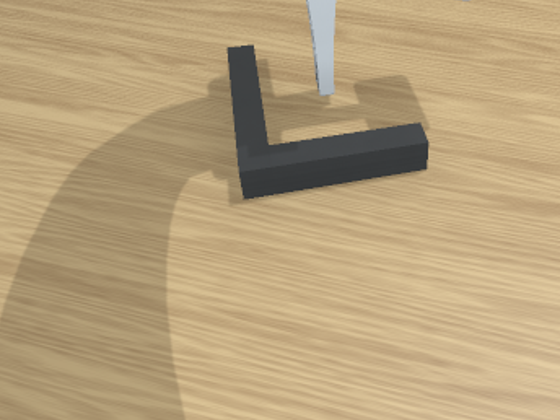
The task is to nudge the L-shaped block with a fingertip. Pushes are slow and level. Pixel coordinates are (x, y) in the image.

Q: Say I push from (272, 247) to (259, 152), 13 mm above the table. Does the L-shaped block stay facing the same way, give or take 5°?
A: No
